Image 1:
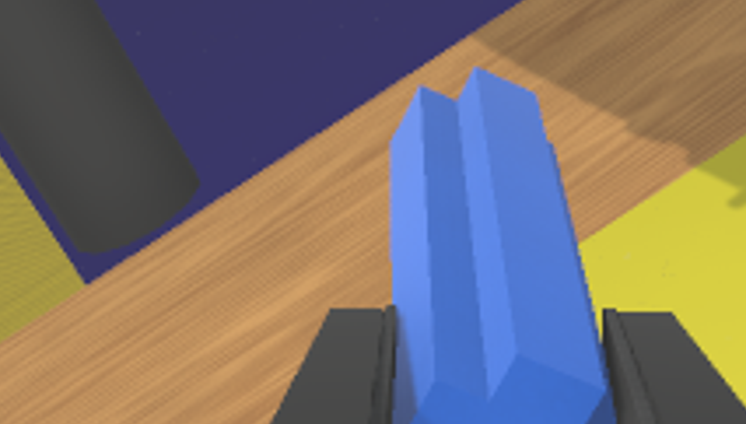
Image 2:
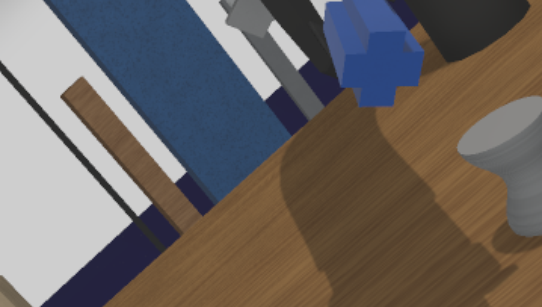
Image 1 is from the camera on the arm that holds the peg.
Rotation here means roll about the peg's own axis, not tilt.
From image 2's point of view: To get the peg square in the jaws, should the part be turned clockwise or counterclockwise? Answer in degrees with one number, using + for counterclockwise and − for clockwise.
-25
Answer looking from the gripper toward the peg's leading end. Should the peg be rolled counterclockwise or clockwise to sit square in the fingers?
Counterclockwise
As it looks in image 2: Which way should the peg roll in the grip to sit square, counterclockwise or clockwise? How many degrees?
25° clockwise
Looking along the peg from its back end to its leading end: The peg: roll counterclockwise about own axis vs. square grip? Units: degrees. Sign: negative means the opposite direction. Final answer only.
-25
